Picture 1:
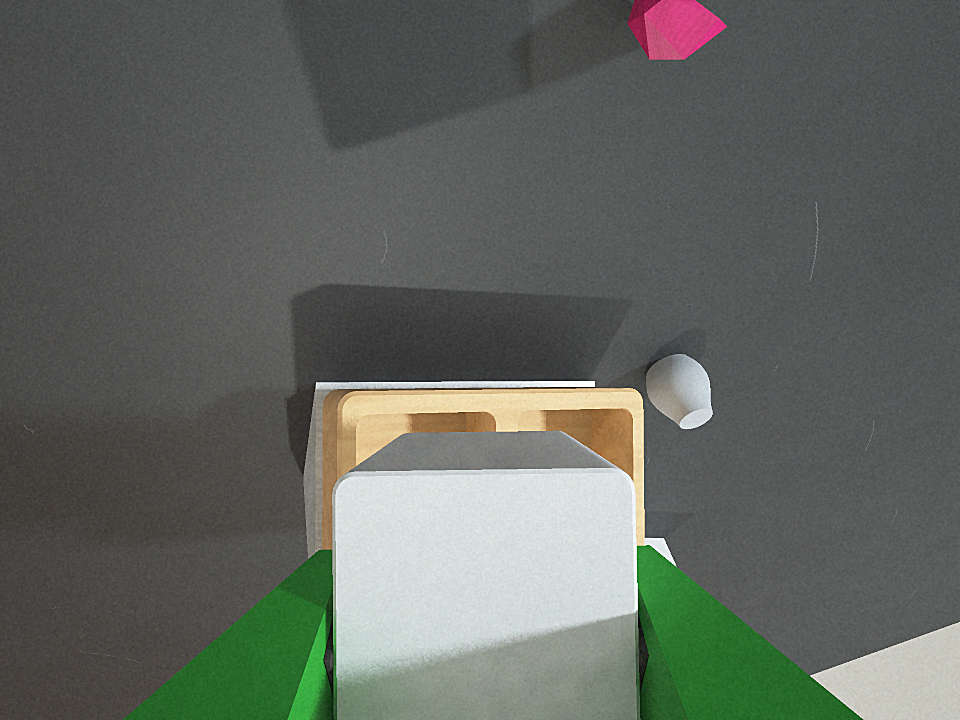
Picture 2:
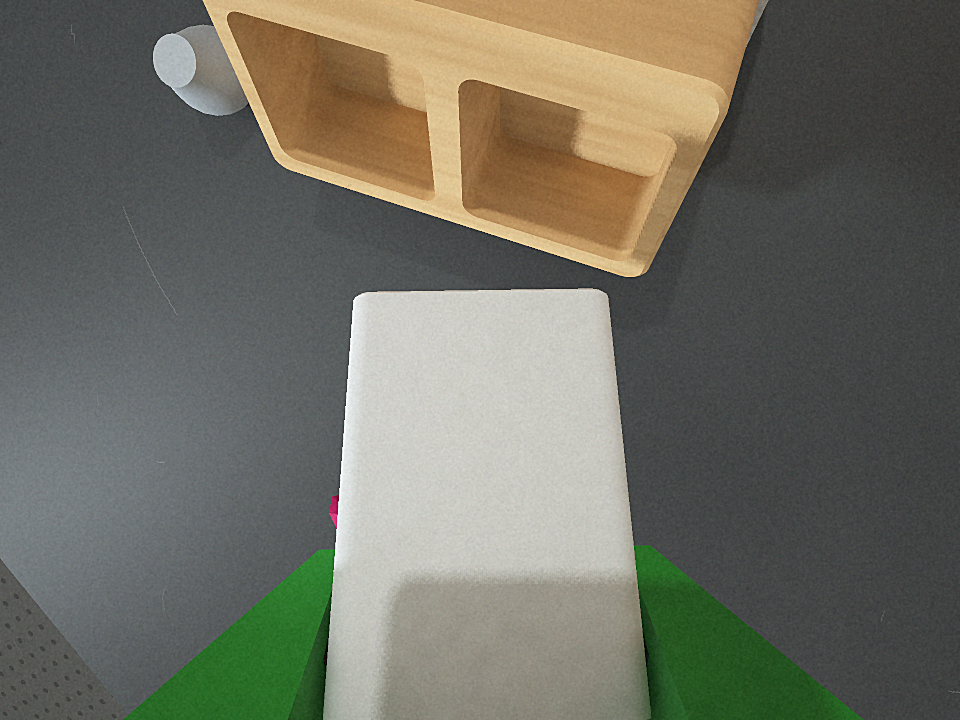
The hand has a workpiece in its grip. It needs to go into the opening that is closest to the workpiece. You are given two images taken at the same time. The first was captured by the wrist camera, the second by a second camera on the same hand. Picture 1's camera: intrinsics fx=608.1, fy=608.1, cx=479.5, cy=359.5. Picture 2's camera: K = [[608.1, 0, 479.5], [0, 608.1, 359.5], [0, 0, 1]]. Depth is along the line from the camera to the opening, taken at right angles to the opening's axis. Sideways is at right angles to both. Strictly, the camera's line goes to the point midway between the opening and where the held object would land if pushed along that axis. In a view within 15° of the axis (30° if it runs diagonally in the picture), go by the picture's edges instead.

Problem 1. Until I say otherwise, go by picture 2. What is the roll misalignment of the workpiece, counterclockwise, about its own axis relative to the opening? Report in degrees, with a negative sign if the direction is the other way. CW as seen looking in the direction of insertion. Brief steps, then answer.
Across its leading end, its midline runs from [375, 342] to [587, 339]
Matched to the opening, that would run from [375, 342] to [587, 340]
So it's rolled about 1° counterclockwise
=> 1
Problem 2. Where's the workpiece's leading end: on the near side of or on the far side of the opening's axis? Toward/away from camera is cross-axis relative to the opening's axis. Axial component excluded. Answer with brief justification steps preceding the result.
Picture 2: leading end at [481, 341], opening at [553, 182]
Picture 1: leading end at [483, 520], opening at [429, 485]
Let g be the gap along the axis, d the offset away from picture 2's camera, and s the offset to the right in picture 2
s ≈ -1.6 mm
In picture 2 it looks 33.7 mm out along the axis: 0.78 g + 0.62 d = 33.7
In picture 1 it looks 0.4 mm across the axis (down is positive): -0.91 d + 0.41 s = 0.4
Solving: g = 44.1 mm, d = -1.2 mm
=> Near side
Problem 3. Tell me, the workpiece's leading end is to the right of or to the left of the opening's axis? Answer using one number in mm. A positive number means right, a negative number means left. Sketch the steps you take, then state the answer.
Leading end at [481, 341], opening at [553, 182]
Gap along the axis ≈ 43.8 mm
Pushed straight in, it lands at [548, 176]
Its miss has a component of 7.0 px left
Scale that way ≈ 4.37 px/mm
Offset = 7.0 / 4.37 = 1.6 mm
=> -1.6
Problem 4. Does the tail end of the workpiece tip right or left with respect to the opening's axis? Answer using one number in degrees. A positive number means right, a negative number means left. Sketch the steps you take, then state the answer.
Leading end at [481, 341]
50 mm back along its center line: [485, 607]
If it were straight, that would be at [380, 588]
The difference has a component of 104.0 px right
At about 5.79 px/mm, that's 104.0 / 5.79 = 18.0 mm
Its tail end leans asin(18.0 / 50) = 21° that way, so its leading end points left
=> 21
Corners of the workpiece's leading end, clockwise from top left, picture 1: [397, 435], [568, 432], [571, 606], [399, 608]
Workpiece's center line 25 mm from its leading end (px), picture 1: [484, 548]
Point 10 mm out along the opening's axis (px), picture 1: [438, 491]
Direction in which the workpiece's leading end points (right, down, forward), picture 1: [0.00, 0.03, 1.00]
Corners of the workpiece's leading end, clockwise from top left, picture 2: [354, 292], [606, 288], [573, 376], [390, 379]
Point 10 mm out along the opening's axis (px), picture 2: [540, 216]
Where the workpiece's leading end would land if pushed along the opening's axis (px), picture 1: [433, 489]
